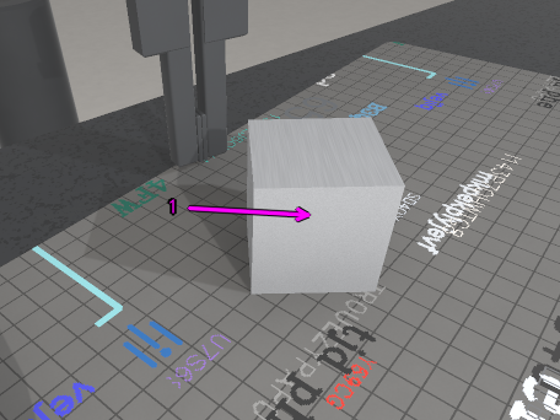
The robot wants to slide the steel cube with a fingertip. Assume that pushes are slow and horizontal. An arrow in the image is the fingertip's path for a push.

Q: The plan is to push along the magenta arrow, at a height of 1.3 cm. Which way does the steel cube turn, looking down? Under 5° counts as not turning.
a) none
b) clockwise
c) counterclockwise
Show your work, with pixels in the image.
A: The push goes from (189, 208) to (307, 215).
In the image, it goes mostly right.
The center of mass is at (311, 205). Projected to the push's height, it's at (308, 227).
The push's line passes above the center of mass.
Pushing right, above the center of mass, turns it clockwise.
Answer: b
